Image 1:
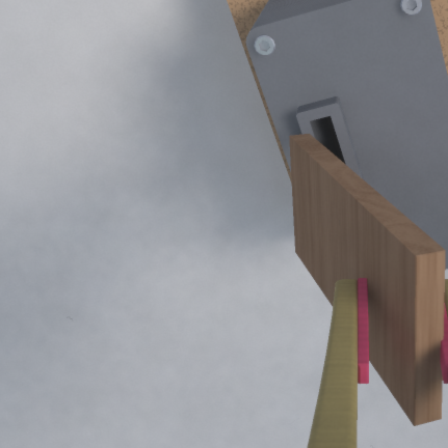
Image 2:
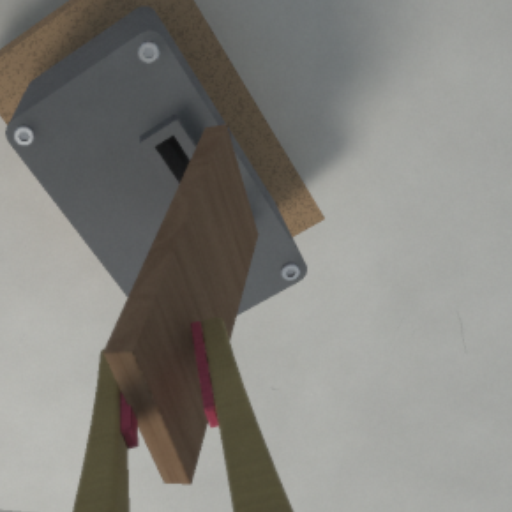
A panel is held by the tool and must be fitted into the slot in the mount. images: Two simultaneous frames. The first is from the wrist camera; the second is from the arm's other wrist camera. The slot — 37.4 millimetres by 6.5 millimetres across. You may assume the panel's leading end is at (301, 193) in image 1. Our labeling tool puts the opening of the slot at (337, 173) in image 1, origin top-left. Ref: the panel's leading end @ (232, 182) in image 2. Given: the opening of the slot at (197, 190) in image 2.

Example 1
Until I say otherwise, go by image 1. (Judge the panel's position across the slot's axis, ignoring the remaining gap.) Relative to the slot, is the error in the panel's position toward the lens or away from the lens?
Away from the lens

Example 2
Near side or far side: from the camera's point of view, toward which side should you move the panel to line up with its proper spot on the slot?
Near side

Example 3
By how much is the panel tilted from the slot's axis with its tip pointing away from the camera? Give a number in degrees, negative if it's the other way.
9

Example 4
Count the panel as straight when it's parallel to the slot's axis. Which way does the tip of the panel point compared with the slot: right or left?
Left

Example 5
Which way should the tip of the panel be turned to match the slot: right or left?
Right

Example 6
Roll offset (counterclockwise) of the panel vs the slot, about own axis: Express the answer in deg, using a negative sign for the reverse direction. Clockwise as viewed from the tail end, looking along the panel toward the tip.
-16

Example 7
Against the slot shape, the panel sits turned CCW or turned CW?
CW

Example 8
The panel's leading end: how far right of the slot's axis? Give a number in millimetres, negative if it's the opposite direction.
-10

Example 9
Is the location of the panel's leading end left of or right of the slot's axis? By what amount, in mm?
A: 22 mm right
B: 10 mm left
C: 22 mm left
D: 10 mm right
B

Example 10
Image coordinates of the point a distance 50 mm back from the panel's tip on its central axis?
(360, 261)

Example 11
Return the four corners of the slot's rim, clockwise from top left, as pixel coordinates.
(309, 121), (330, 115), (364, 222), (344, 227)

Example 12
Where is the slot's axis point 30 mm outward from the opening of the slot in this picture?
(334, 219)

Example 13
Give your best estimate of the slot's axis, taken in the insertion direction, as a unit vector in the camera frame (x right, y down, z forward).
[0.00, -0.42, 0.91]

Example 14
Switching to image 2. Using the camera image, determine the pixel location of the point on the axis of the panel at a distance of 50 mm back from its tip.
(193, 295)

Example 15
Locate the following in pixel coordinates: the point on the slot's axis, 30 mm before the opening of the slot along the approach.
(208, 233)

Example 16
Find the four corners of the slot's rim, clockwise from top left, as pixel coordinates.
(154, 146), (173, 134), (238, 232), (219, 242)

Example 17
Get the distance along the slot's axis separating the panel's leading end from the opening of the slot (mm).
9 mm

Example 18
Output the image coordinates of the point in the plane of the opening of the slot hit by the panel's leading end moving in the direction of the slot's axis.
(228, 172)

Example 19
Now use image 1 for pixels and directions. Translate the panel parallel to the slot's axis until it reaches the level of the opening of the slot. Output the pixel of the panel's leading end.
(303, 181)
